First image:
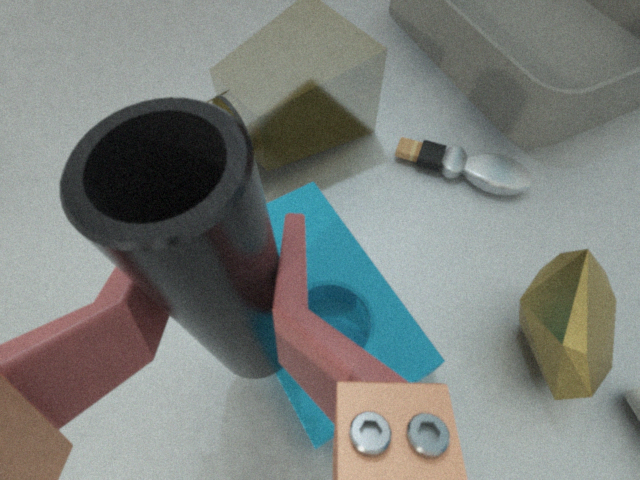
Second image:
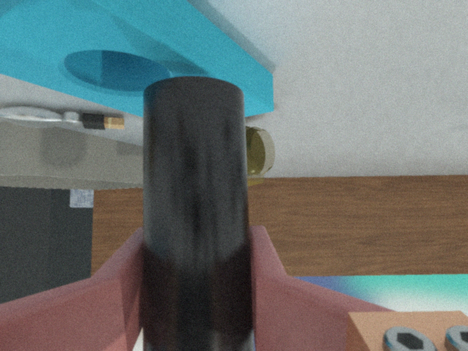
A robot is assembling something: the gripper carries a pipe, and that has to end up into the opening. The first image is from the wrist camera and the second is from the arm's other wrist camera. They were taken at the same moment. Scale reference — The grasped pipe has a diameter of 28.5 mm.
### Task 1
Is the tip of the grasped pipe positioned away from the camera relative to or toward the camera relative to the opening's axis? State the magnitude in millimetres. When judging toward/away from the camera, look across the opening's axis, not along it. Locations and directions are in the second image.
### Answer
Toward, 15.5 mm

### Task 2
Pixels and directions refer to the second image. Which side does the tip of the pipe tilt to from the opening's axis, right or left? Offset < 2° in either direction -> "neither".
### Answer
neither

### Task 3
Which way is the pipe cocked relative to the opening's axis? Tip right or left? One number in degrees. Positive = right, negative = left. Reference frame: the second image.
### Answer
-0.8

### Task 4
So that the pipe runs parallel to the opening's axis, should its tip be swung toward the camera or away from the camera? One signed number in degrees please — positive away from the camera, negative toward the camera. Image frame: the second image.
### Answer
-1.4

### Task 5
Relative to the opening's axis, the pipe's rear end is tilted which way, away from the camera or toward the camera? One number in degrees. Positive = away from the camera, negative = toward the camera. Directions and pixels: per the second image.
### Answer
-1.4
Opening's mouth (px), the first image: (329, 321)
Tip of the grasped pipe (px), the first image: (257, 336)
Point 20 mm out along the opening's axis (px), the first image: (330, 302)
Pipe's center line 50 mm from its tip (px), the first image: (224, 280)
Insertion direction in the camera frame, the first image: [0.00, 0.49, 0.87]
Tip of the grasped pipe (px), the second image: (194, 98)
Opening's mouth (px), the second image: (120, 77)
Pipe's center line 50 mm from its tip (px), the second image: (198, 277)
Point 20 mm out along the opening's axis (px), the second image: (118, 138)
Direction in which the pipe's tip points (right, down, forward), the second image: [-0.03, -0.99, 0.12]
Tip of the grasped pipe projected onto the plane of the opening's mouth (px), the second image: (194, 62)
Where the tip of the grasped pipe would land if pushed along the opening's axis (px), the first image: (261, 344)
